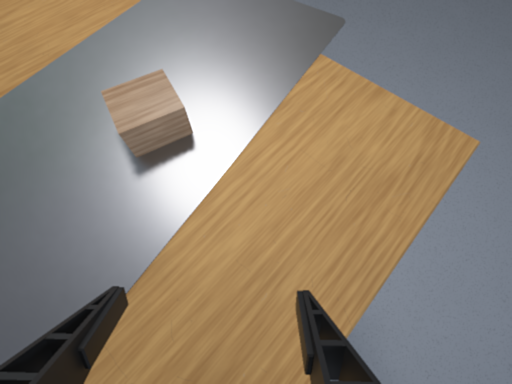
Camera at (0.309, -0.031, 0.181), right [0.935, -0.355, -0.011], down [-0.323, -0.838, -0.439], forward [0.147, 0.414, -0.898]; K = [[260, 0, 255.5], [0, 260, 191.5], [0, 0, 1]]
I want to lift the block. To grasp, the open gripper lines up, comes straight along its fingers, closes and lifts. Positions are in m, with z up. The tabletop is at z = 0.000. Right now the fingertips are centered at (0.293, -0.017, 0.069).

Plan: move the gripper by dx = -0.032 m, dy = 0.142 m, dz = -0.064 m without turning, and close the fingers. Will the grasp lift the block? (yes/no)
no
